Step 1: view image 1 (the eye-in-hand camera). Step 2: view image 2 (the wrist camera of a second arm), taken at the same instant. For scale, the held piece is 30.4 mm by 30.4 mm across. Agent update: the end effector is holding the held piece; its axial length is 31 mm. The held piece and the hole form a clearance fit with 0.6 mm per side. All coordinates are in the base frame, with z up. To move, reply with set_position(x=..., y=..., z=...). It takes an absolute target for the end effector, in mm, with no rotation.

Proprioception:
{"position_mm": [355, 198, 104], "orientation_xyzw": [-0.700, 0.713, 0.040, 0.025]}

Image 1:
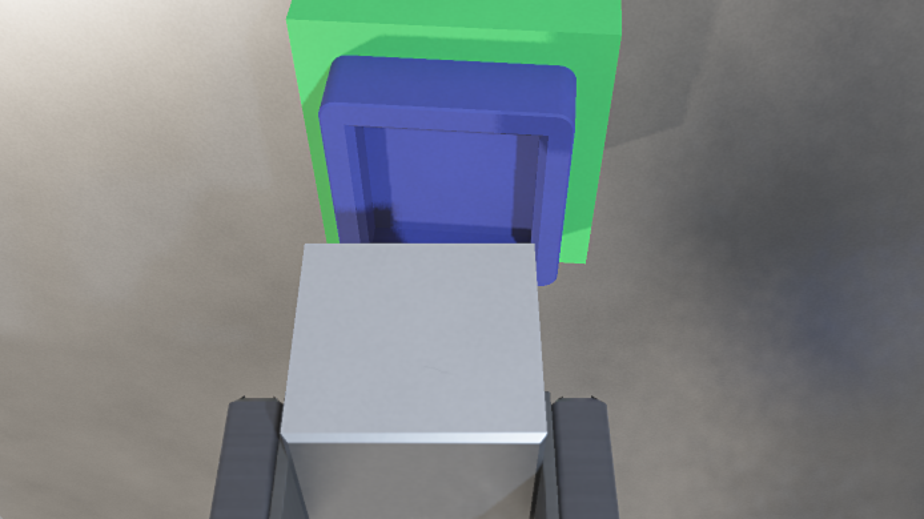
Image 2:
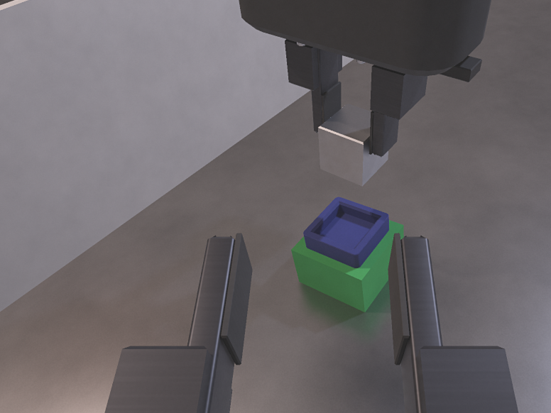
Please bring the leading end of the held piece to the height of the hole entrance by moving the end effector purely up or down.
set_position(x=355, y=198, z=67)
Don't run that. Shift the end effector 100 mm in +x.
set_position(x=455, y=198, z=104)
